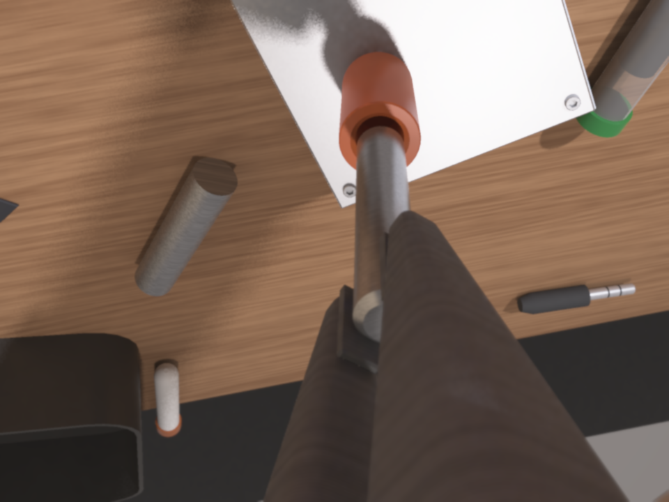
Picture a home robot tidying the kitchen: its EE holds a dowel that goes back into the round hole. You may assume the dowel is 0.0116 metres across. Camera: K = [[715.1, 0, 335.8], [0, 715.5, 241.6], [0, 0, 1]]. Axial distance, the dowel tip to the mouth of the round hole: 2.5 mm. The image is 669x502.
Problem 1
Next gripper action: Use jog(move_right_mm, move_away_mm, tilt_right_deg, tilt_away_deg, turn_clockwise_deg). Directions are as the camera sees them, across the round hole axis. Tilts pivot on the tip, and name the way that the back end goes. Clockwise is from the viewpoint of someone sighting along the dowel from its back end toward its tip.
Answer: jog(-0.1, -0.1, 0, 0, 0)
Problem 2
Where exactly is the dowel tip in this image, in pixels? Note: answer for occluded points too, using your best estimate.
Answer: (380,145)
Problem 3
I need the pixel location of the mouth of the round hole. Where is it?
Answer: (379,140)
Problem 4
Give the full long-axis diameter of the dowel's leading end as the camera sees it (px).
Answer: 33
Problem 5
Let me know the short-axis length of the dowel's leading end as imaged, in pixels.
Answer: 30
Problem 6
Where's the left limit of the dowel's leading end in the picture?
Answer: (363,146)
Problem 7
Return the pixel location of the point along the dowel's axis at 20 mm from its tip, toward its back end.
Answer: (381,184)
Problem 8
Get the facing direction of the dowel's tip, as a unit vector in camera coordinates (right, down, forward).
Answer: [0.03, -0.55, 0.84]
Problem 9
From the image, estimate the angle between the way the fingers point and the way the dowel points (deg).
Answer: 0
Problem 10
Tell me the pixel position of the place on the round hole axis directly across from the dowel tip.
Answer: (379,145)
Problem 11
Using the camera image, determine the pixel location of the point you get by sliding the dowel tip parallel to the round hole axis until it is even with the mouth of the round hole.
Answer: (380,141)
